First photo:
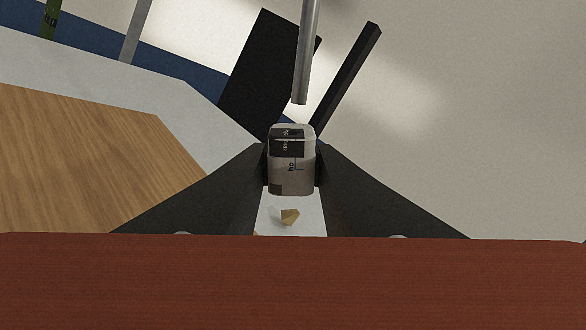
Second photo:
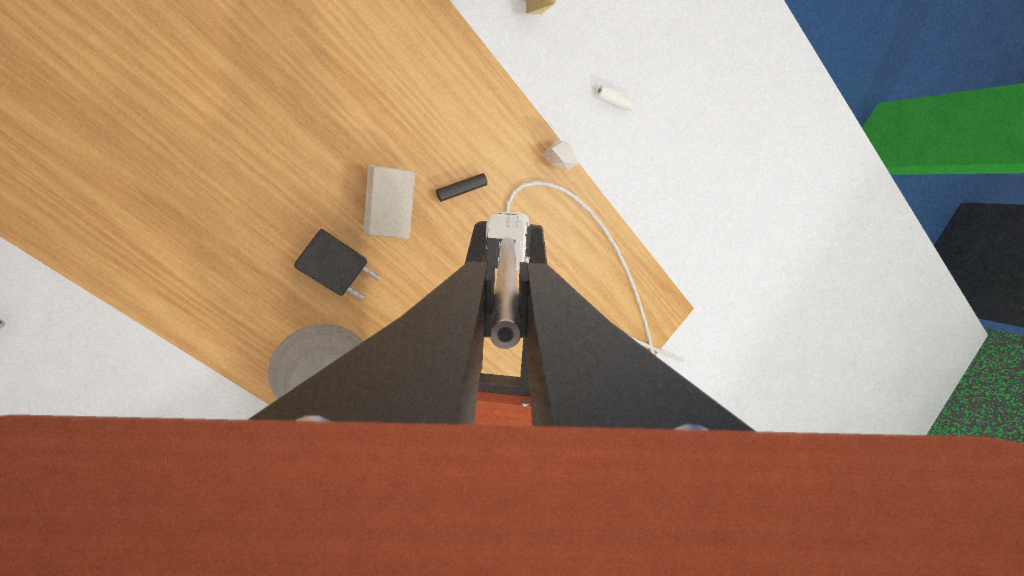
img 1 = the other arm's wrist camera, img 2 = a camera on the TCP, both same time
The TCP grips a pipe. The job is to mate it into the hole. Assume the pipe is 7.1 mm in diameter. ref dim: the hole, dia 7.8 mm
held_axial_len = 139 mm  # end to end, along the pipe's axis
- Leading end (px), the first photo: (298, 103)
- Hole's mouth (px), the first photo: (291, 132)
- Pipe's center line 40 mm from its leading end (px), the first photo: (311, 2)
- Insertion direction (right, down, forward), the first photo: [-0.02, 0.94, 0.35]
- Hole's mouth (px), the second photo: (503, 253)
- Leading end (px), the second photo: (507, 244)
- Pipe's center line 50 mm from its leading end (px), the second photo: (507, 262)
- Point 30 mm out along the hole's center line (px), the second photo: (496, 261)
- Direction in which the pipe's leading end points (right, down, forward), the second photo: [0.00, -0.23, 0.97]
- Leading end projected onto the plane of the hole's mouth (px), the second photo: (510, 241)
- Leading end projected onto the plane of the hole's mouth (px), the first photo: (297, 129)
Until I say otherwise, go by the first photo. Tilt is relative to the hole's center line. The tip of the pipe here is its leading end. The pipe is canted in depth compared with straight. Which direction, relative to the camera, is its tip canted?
Away from the camera
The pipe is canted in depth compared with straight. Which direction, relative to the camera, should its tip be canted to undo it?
Toward the camera
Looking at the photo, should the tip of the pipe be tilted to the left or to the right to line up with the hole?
To the right.
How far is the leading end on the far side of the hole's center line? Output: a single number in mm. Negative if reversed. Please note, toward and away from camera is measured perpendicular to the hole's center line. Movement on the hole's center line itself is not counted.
6.2
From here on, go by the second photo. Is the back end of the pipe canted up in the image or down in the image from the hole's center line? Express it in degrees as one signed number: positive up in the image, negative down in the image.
-2.1
